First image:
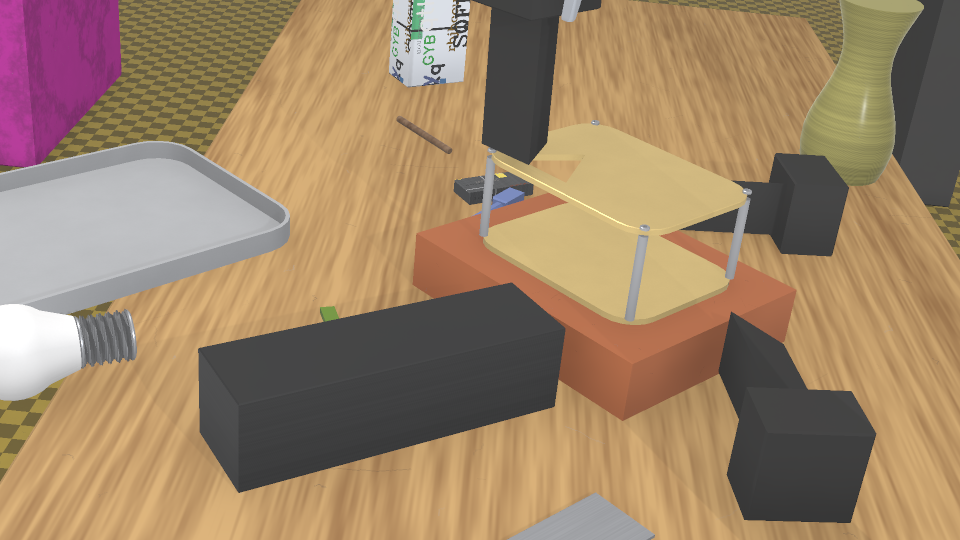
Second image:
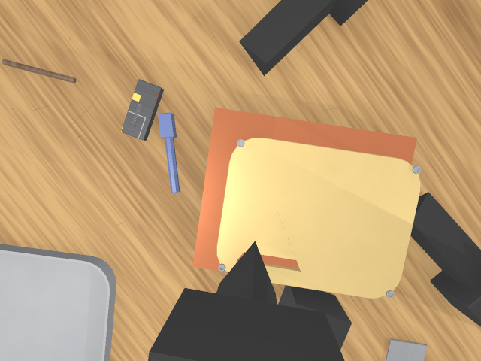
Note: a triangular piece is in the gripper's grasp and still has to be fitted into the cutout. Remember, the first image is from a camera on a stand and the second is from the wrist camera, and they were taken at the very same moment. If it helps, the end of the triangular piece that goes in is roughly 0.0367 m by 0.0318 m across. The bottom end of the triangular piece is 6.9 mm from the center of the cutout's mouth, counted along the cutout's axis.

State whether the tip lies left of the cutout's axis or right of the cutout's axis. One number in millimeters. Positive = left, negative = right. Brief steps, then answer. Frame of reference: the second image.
Tip at (249, 272), cutout at (271, 248)
Gap along the axis ≈ 6.9 mm
Pushed straight in, it lands at (249, 268)
Its miss has a component of 23.7 px left
Scale that way ≈ 1.52 px/mm
Offset = 23.7 / 1.52 = 15.6 mm
Answer: 15.6
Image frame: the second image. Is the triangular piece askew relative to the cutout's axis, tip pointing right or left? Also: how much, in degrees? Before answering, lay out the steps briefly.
Tip at (249, 272)
50 mm back along its center line: (246, 317)
If it were straight, that would be at (250, 318)
The difference has a component of 3.6 px left
At about 2.16 px/mm, that's 3.6 / 2.16 = 1.7 mm
Its back end leans asin(1.7 / 50) = 2° that way, so its tip points right
Answer: right, 2°
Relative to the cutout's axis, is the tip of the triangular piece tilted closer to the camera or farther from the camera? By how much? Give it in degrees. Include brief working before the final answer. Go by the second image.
If it were straight, the triangular piece would be seen about 23° from end-on
It's seen about 23° from end-on
Its back end leans 23 - 23 = 0°
Answer: 0°
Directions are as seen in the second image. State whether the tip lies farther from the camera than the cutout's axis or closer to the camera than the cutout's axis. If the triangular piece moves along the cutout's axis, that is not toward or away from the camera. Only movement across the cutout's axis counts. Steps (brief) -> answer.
The second image: tip at (249, 272), cutout at (271, 248)
The first image: tip at (519, 150), cutout at (553, 163)
Let g be the gap along the axis, d the offset away from the second image's camera, and s the offset to the right in the second image
s ≈ -15.5 mm
In the second image it looks 11.9 mm out along the axis: 0.33 g + 0.94 d + 0.11 s = 11.9
In the first image it looks 4.9 mm out along the axis: 0.92 g - 0.34 d - 0.18 s = 4.9
Solving: g = 6.8 mm, d = 12.1 mm
Answer: farther
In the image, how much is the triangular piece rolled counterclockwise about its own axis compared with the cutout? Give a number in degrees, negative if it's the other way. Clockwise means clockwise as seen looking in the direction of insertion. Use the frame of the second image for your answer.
0
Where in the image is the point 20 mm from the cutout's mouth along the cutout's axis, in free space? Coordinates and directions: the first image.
(558, 129)
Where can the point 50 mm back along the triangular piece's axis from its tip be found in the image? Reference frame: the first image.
(526, 59)
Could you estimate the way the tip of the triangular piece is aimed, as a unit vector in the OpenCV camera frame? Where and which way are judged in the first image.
[-0.07, 0.89, 0.44]
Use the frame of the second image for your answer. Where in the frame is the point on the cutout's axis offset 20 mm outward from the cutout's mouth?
(274, 259)
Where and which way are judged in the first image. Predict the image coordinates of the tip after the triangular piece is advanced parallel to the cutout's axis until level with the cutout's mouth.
(517, 162)
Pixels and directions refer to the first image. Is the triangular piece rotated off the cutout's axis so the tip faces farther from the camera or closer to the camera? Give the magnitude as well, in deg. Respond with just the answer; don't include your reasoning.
closer, 1°
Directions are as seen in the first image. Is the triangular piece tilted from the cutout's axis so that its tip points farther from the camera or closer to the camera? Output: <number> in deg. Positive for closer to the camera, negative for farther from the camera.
1
